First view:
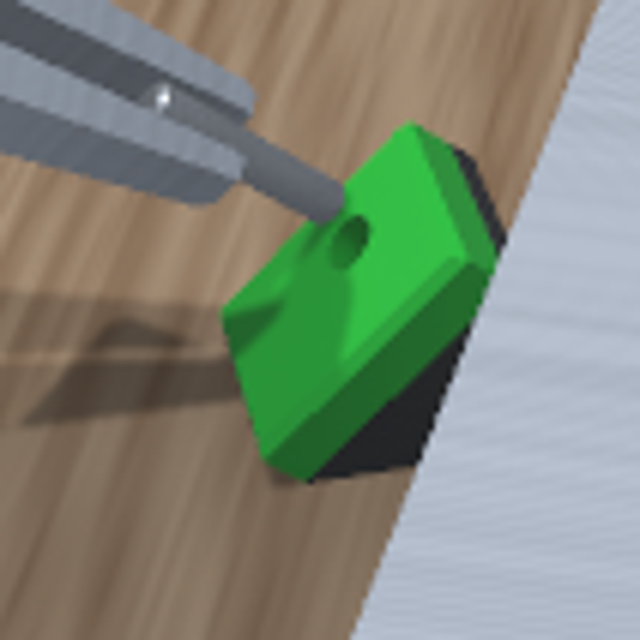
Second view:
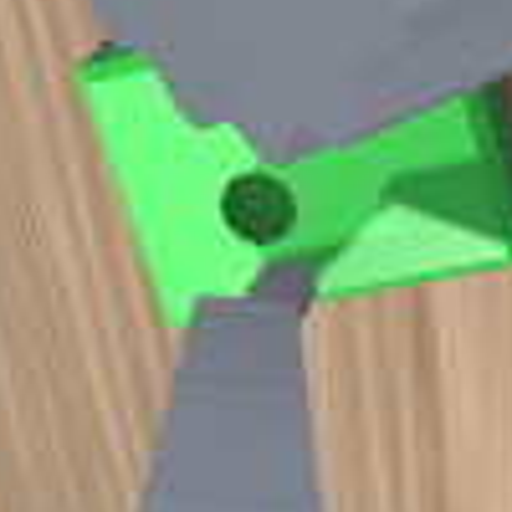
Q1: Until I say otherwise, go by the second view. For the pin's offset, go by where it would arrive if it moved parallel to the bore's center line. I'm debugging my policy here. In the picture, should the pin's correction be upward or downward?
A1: Upward

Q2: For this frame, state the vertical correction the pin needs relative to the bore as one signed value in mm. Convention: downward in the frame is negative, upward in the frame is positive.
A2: +7.4 mm

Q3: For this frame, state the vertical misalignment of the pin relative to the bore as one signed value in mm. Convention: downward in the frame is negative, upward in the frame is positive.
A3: -7.4 mm

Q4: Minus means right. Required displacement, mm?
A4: 2.9 mm

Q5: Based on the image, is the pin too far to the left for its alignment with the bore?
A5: No

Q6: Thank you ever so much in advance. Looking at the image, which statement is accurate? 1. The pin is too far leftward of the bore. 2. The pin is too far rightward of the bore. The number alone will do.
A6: 2
